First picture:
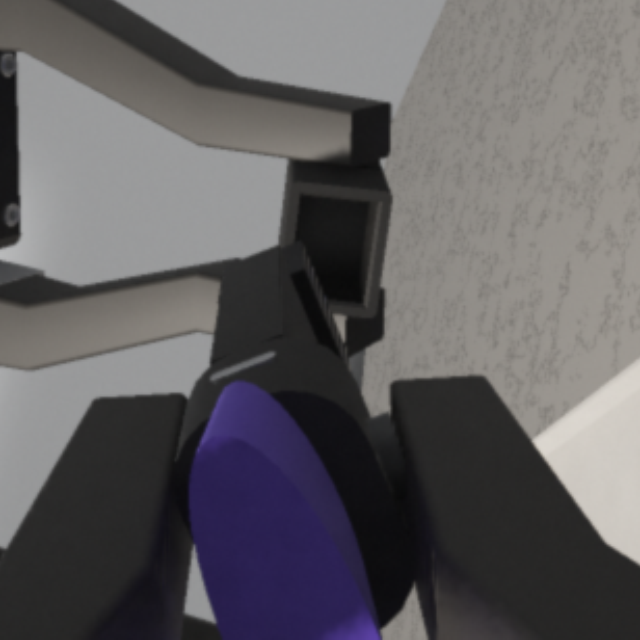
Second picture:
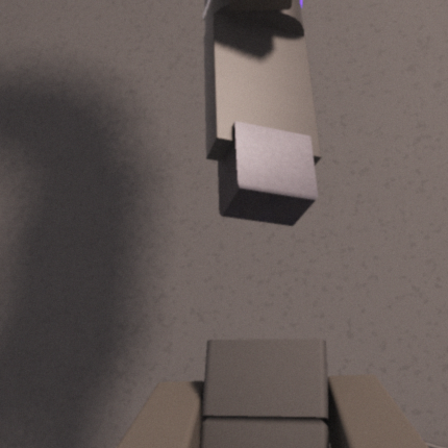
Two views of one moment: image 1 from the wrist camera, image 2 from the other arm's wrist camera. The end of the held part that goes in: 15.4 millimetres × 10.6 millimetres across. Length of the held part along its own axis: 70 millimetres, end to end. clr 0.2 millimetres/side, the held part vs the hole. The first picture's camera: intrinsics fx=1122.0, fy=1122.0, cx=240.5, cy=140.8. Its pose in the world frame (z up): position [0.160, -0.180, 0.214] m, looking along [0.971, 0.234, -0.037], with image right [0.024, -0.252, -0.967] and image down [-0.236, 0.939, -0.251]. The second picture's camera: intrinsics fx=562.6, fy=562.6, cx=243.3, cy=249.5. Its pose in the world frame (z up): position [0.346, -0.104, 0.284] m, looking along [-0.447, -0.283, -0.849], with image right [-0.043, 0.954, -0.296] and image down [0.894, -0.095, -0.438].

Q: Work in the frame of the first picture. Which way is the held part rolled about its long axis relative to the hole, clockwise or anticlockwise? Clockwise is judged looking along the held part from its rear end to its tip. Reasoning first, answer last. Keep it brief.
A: Across its tip, its midline runs from [248, 323] to [322, 294]
Matched to the hole, that would run from [245, 304] to [324, 313]
So it's rolled about 29° anticlockwise
Answer: anticlockwise
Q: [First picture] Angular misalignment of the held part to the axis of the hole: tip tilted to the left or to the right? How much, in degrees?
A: left, 1°
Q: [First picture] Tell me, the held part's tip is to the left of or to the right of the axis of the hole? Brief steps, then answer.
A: Tip at [285, 309], hole at [334, 251]
Gap along the axis ≈ 24.9 mm
Pushed straight in, it lands at [284, 245]
Its miss has a component of 49.3 px to the left
Scale that way ≈ 6.79 px/mm
Offset = 49.3 / 6.79 = 7.3 mm
Answer: left
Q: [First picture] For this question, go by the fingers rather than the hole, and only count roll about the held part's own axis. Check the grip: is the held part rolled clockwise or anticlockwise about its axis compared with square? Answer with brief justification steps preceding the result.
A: Across its tip, its midline runs from [248, 323] to [322, 294]
Square in the fingers, that would run from [245, 311] to [325, 306]
So it's rolled about 18° anticlockwise
Answer: anticlockwise
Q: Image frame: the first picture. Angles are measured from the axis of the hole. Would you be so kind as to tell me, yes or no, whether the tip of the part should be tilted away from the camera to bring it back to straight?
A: No
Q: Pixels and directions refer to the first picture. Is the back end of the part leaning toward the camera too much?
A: Yes
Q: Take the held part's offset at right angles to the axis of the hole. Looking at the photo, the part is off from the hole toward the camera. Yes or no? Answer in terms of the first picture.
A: Yes
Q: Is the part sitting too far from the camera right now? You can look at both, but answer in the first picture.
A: No
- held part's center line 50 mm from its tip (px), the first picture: [293, 490]
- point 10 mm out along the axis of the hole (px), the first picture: [337, 274]
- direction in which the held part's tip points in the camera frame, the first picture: [0.03, -0.15, 0.99]
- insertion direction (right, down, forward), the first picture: [0.03, -0.23, 0.97]
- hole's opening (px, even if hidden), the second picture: [269, 352]
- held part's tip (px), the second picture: [267, 208]
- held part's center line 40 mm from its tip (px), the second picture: [255, 49]
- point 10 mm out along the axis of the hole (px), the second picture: [270, 298]
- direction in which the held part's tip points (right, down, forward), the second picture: [0.05, 0.89, -0.45]
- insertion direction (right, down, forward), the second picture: [-0.04, 0.90, -0.44]
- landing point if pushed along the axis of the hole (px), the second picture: [264, 339]
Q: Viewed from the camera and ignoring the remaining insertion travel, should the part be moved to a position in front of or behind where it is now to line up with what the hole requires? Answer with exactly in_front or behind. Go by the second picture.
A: behind
